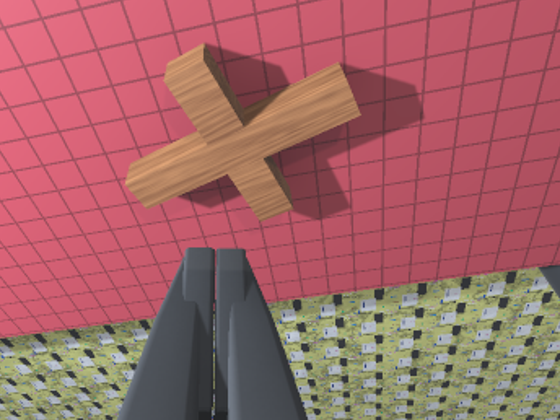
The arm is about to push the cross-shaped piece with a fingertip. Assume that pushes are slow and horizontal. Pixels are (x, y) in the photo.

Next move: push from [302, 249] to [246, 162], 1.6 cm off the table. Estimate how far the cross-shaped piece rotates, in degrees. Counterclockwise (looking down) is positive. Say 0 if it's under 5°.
0

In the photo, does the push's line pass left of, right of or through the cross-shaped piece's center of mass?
Through it

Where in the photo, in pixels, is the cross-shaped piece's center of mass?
[235, 141]

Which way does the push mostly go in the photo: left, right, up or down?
up
